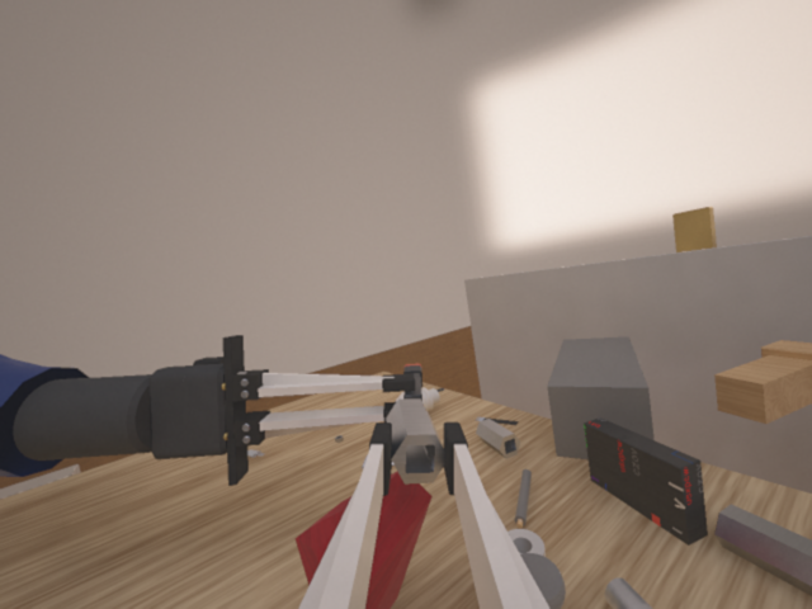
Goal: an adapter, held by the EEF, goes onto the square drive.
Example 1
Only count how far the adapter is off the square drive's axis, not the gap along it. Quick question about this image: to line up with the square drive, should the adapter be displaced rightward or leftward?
It should be displaced rightward.
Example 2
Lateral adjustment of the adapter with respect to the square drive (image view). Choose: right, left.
Right
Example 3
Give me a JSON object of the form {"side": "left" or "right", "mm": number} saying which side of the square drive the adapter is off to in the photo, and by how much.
{"side": "left", "mm": 2.8}
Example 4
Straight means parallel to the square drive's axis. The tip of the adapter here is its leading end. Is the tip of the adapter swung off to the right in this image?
No.
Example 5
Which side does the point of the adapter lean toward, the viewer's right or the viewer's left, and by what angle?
The viewer's left, 7°
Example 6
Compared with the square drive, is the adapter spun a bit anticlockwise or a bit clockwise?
clockwise
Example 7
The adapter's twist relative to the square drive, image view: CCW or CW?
CW
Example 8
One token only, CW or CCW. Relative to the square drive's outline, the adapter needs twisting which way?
CCW
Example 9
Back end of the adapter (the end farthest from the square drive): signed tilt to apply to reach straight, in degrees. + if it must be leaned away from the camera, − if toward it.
-5°
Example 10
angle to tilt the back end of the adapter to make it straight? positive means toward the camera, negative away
+5°
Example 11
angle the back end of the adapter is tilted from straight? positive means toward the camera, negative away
-5°
